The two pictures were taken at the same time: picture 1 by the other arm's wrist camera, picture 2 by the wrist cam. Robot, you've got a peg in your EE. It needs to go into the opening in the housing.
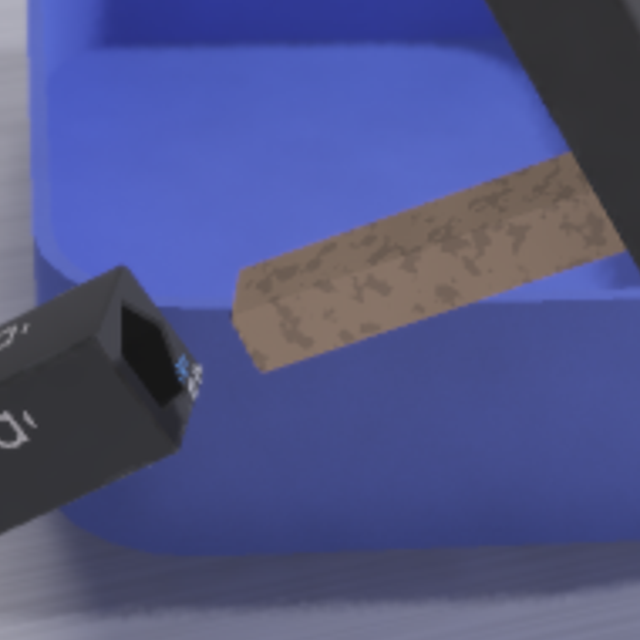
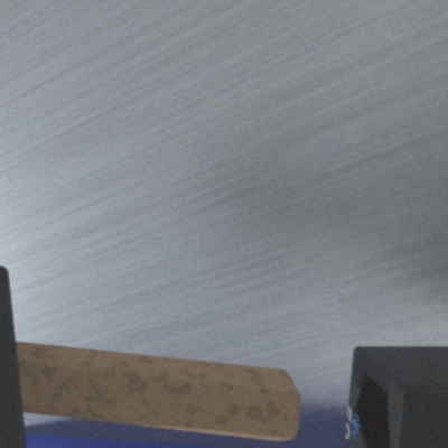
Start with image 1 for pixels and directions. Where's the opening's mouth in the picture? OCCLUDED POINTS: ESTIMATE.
(152, 355)

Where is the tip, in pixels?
(253, 325)

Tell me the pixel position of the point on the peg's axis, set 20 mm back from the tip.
(410, 271)

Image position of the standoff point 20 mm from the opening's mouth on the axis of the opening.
(299, 284)

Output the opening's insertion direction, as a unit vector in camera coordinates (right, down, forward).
[-0.85, 0.37, 0.37]

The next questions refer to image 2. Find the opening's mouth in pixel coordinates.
(371, 414)

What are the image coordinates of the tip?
(291, 408)

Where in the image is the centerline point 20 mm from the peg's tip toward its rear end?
(171, 395)

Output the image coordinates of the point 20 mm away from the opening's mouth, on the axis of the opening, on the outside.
(250, 414)

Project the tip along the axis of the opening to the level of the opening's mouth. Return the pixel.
(365, 408)

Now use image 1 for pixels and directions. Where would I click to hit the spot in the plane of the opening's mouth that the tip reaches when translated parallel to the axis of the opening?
(161, 369)

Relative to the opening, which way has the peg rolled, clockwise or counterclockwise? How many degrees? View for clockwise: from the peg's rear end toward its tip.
5 degrees clockwise

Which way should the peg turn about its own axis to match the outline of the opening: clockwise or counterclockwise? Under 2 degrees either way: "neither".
counterclockwise

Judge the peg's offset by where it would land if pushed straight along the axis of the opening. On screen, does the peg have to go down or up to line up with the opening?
Up

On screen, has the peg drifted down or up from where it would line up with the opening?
Down

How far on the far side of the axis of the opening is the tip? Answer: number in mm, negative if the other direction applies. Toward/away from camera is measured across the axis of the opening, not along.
0.7

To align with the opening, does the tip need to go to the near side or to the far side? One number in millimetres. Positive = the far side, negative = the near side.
-0.7

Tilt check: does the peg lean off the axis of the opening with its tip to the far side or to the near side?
far side

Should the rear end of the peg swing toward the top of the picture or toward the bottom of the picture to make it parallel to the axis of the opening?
up

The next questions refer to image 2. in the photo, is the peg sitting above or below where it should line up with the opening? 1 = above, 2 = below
1
